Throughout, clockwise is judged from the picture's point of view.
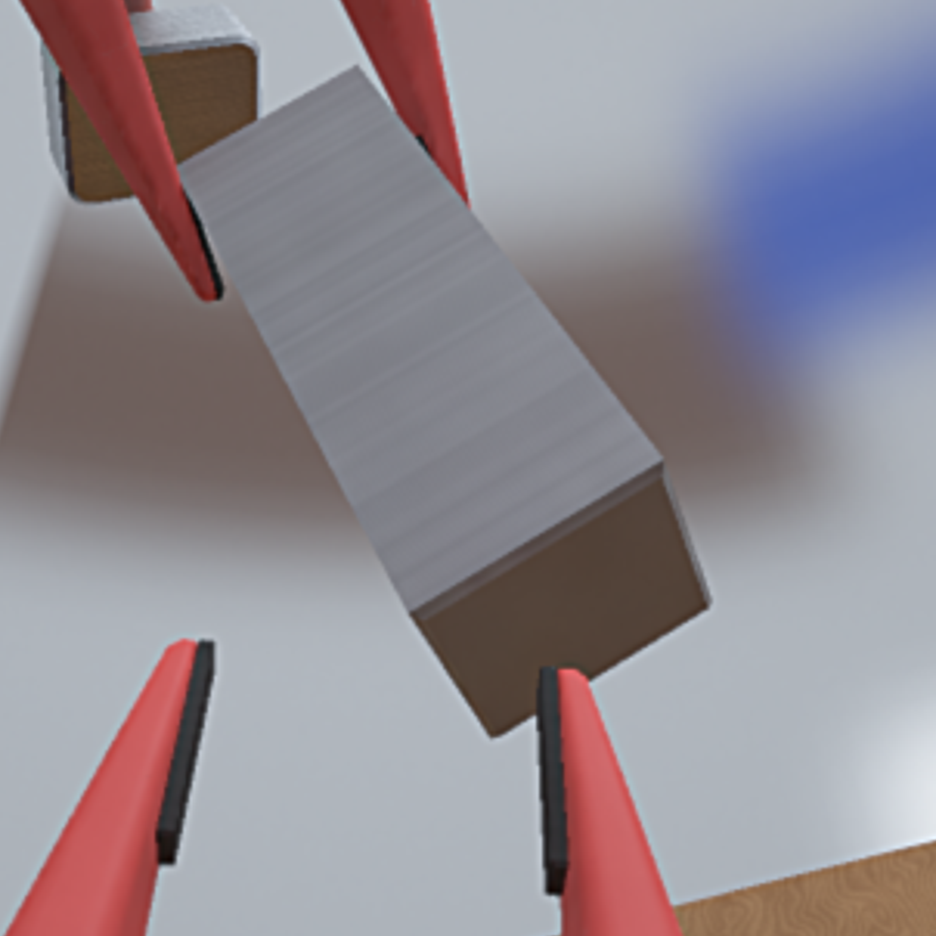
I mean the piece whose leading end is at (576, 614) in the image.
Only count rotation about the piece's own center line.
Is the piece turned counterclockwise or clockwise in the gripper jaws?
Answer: counterclockwise
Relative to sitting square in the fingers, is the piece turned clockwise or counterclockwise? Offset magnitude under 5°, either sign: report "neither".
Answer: counterclockwise
